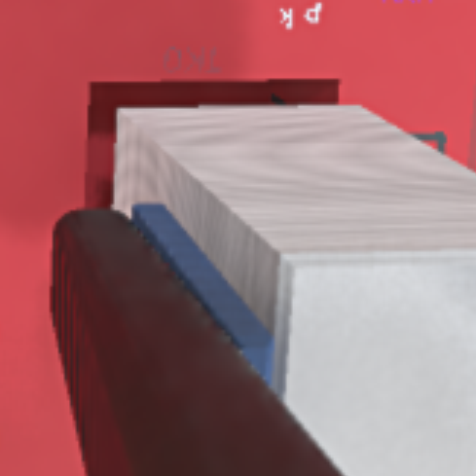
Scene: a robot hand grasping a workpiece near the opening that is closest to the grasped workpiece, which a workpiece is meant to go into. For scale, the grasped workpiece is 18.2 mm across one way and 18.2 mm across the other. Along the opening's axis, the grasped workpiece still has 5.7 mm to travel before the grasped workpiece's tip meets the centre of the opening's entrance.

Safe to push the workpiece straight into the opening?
Yes. It's lined up and straight, so slide it straight in.
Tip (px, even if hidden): (228, 222)
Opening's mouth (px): (207, 203)
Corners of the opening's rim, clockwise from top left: (89, 82), (339, 78), (320, 320), (78, 325)
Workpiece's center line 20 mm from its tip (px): (315, 303)
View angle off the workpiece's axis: 23°
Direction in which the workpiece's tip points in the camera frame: [-0.08, -0.28, 0.96]
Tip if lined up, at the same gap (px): (228, 222)
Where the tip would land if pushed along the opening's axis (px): (207, 203)
